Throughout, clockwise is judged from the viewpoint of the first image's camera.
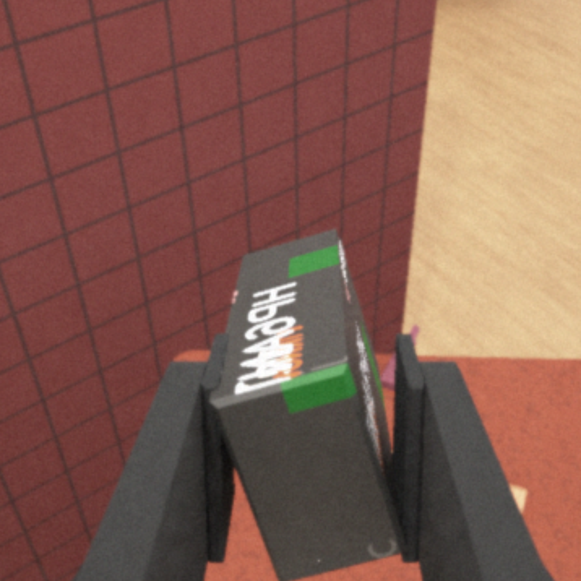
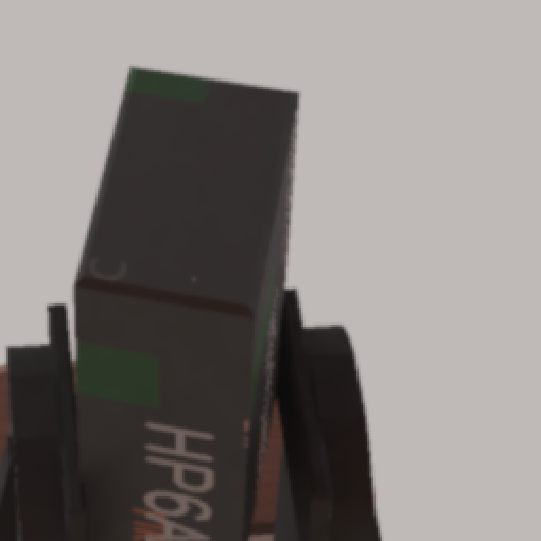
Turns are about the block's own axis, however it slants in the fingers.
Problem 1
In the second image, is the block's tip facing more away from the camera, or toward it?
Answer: Toward
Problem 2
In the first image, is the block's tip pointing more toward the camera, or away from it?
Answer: Away
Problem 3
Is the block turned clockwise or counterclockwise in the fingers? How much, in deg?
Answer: Counterclockwise, 17 deg
